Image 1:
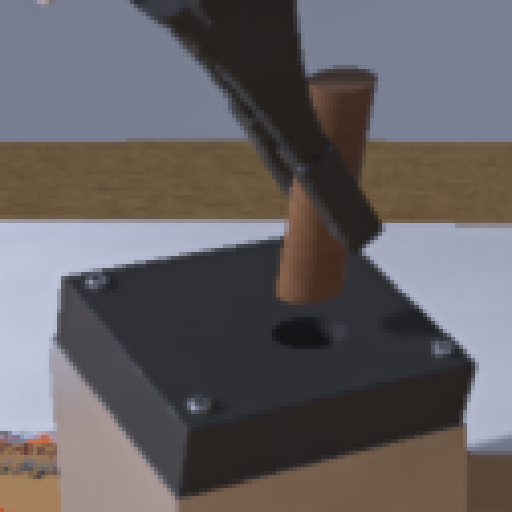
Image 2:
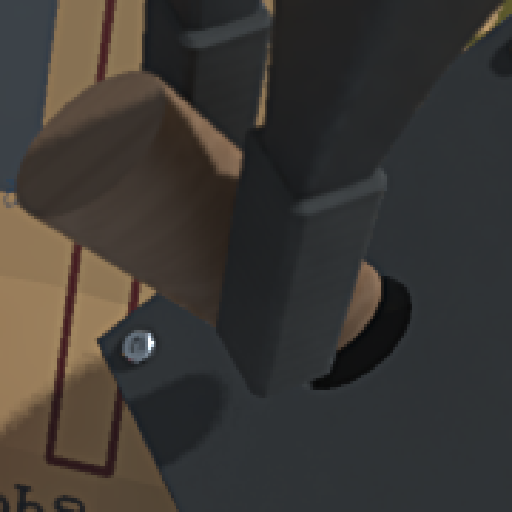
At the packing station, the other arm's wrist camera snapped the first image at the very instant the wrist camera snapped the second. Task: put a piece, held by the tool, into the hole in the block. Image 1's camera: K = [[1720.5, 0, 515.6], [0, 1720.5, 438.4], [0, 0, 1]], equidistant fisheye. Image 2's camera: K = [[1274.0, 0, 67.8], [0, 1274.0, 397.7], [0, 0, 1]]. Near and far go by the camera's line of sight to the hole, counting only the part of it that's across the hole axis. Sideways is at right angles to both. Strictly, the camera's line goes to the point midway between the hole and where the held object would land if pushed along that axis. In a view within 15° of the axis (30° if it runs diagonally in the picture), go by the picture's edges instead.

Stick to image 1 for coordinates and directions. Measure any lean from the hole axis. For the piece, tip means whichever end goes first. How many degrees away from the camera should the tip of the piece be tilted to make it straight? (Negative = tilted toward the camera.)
-2°
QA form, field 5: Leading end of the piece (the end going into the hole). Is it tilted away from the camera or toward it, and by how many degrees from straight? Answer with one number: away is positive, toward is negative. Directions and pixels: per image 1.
2°
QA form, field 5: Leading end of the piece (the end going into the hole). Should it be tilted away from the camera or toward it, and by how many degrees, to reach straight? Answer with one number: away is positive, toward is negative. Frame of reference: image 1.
-2°
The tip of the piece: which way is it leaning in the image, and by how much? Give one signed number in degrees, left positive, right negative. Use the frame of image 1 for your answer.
-2°
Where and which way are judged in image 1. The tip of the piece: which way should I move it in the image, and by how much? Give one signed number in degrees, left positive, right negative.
2°
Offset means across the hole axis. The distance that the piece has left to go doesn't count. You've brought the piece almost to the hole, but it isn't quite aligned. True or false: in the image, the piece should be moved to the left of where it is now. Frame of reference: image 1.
False
